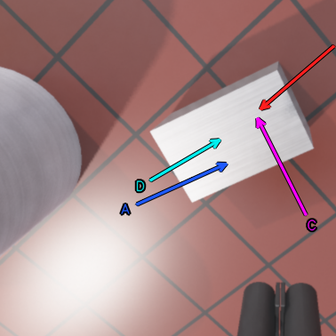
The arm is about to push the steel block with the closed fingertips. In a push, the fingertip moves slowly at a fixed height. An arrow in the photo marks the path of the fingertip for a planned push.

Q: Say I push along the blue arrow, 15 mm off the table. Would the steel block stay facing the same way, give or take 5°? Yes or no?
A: No
